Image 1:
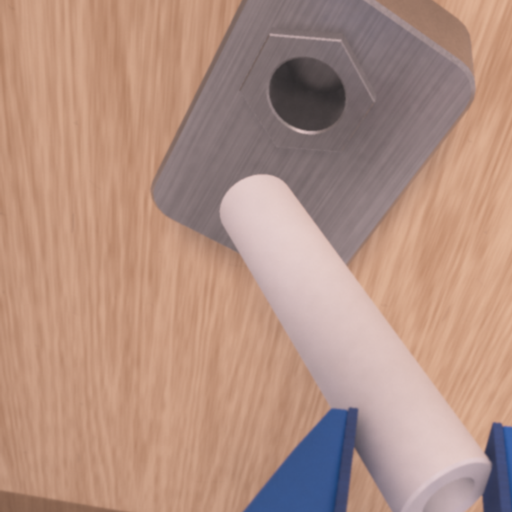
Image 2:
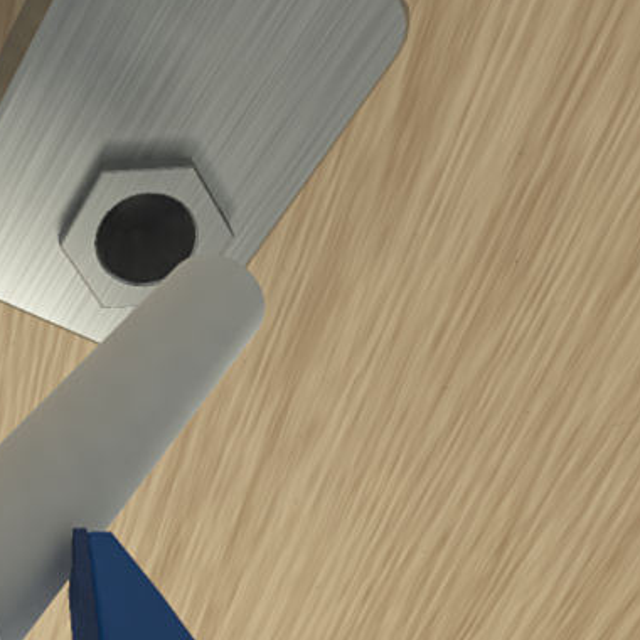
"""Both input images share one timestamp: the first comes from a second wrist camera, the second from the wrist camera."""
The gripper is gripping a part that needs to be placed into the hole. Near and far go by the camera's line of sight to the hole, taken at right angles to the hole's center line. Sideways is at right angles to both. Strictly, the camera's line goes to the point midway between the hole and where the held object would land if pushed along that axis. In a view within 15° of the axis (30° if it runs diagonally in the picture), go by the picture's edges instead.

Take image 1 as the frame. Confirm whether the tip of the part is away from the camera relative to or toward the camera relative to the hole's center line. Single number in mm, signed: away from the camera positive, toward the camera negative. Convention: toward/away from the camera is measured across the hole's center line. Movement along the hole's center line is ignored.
+10.6

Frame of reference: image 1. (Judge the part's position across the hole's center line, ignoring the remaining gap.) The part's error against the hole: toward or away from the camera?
Away

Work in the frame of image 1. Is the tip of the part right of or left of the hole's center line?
left

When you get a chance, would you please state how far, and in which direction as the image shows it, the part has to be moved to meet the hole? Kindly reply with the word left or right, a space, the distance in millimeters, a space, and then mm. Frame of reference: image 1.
right 2.3 mm

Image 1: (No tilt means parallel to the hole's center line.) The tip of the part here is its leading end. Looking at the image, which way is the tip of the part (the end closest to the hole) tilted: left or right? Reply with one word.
left

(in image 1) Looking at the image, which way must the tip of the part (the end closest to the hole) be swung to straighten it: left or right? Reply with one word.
right
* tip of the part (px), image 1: (256, 207)
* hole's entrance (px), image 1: (307, 96)
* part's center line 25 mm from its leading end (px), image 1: (298, 270)
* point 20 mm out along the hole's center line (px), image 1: (295, 129)
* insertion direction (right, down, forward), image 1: [0.01, -0.64, 0.77]
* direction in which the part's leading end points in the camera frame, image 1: [-0.50, -0.62, 0.60]
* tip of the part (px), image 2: (214, 301)
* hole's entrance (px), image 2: (146, 240)
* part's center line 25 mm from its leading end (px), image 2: (156, 367)
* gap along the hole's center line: 42.9 mm
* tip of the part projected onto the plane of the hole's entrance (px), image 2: (175, 199)
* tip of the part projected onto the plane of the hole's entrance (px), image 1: (287, 126)

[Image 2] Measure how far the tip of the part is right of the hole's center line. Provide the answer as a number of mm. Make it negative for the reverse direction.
+8.4

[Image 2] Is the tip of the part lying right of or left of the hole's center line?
right
